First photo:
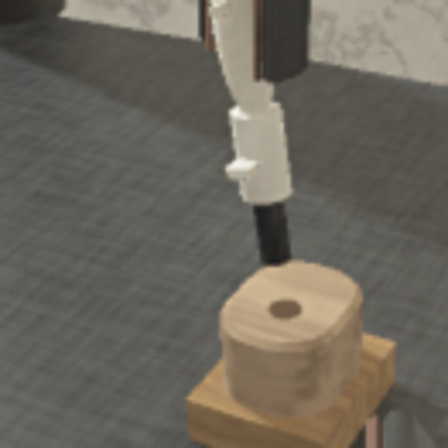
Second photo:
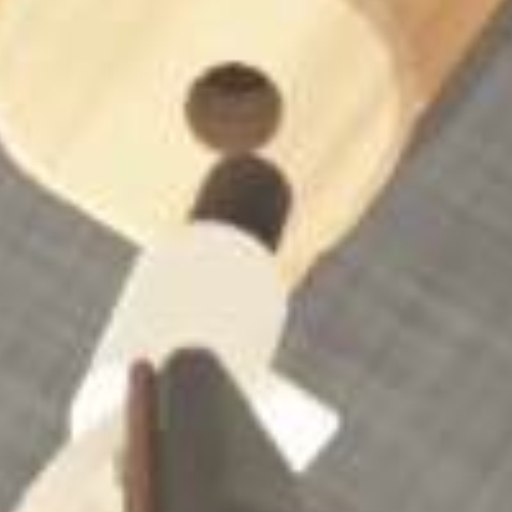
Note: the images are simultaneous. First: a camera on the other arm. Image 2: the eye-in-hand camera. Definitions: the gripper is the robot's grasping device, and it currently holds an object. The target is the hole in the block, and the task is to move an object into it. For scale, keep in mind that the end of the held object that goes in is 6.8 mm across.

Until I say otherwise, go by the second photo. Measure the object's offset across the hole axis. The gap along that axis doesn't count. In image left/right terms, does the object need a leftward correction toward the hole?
Yes
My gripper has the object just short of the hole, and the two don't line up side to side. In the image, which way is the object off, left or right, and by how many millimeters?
Right, 1 mm
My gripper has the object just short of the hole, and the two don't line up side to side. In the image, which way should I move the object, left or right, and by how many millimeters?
Left, 1 mm
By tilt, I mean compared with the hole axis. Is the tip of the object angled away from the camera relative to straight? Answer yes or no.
no
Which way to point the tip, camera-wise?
Away from the camera.
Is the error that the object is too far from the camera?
Yes
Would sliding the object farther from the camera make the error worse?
Yes
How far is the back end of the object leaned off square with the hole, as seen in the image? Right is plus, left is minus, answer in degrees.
-8°
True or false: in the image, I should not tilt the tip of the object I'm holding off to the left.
False
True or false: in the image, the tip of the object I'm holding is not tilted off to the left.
True
